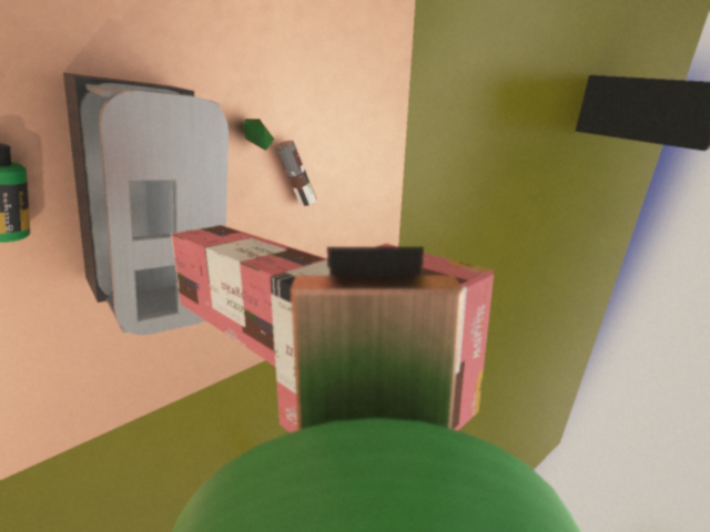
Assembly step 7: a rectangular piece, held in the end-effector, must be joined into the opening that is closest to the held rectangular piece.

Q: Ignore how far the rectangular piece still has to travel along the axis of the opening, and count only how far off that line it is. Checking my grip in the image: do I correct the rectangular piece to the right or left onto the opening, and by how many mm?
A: Right, 2.0 mm
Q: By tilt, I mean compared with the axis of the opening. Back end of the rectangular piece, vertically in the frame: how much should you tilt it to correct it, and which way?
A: 7°, down
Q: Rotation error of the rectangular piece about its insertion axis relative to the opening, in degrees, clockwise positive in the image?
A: -3
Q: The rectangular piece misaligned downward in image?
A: Yes
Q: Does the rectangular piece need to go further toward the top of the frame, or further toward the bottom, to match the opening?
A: Further toward the top
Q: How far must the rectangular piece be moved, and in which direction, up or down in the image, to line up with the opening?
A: 3.7 mm up
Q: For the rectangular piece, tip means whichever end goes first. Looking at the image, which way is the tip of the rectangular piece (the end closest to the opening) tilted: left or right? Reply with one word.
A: left
